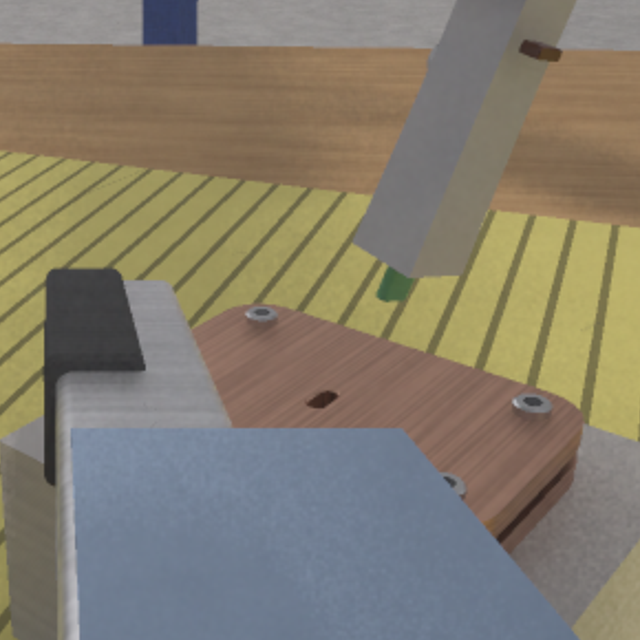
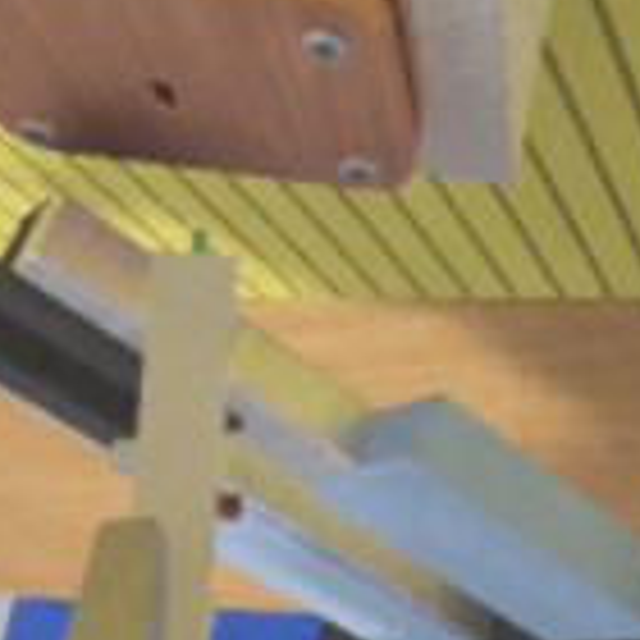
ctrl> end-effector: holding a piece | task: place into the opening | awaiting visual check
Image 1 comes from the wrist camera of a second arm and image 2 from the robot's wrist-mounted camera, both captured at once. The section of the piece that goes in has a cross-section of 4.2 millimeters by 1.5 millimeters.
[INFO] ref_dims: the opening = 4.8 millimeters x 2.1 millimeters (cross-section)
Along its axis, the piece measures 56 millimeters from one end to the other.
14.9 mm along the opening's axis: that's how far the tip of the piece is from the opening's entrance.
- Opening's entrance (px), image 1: (322, 398)
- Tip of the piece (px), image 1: (390, 297)
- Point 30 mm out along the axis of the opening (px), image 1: (341, 147)
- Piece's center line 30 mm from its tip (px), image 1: (508, 18)
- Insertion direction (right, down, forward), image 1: [0.04, 0.91, 0.42]
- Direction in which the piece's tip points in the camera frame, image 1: [-0.24, 0.87, 0.42]
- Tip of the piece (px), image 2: (199, 241)
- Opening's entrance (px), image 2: (164, 96)
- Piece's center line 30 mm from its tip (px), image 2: (175, 520)
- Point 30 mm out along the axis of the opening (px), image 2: (90, 375)
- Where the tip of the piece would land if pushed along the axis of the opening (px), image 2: (233, 105)
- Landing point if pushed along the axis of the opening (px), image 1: (378, 419)
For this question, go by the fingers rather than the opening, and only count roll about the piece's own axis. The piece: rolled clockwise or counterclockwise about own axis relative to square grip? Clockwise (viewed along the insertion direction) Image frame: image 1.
Clockwise
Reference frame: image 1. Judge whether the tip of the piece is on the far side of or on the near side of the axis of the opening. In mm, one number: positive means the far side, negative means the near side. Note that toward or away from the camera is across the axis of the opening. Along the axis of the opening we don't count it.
-4
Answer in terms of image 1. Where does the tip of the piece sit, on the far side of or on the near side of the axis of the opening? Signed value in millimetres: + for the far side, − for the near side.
-4
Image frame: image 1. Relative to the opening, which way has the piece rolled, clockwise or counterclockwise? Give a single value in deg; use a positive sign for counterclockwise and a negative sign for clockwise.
-13
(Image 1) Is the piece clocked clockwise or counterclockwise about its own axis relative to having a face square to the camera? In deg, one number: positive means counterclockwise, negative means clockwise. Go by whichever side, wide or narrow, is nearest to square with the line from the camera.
-34
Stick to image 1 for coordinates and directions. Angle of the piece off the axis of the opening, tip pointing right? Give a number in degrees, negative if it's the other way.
-16
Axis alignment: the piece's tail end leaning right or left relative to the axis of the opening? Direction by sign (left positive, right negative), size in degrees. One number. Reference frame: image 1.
-16
